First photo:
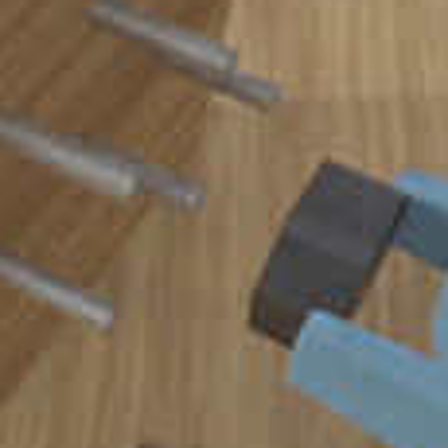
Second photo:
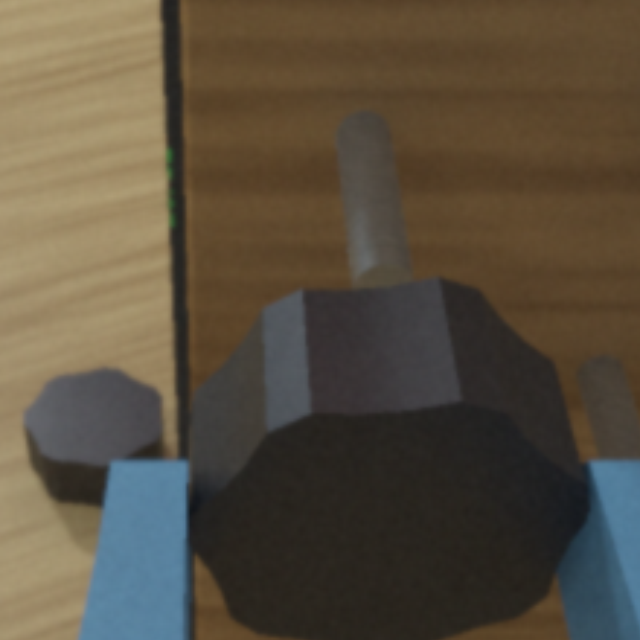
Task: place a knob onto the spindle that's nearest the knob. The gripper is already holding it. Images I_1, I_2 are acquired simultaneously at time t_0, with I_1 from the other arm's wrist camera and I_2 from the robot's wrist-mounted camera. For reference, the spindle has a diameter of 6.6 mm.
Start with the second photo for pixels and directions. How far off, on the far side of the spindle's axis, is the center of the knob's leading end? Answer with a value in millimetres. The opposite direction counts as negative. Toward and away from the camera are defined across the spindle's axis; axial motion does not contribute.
-10.2

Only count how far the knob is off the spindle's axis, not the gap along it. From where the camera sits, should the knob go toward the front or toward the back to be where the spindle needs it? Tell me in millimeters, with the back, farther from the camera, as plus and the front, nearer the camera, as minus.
+10.2 mm
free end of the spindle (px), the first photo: [136, 189]
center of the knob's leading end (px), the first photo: [288, 242]
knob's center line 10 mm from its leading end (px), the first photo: [345, 268]
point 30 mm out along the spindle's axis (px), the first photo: [290, 262]
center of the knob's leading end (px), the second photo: [372, 419]
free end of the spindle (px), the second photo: [383, 289]
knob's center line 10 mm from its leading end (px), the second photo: [382, 507]
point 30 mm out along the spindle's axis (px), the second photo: [412, 497]
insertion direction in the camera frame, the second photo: [0.00, -0.78, 0.63]
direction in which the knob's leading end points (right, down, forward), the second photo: [0.00, -0.78, 0.63]
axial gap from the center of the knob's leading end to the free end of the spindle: 29.6 mm
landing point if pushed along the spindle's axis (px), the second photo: [348, 213]
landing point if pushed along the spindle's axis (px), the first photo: [130, 167]
